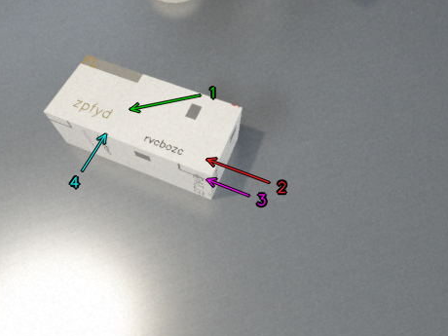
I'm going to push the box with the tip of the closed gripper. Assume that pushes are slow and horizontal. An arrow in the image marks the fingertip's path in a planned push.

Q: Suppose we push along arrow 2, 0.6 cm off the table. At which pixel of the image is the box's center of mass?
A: (148, 126)

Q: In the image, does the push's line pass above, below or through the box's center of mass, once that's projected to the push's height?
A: Through it

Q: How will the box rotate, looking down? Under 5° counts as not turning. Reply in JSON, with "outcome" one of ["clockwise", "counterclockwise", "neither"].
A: {"outcome": "neither"}
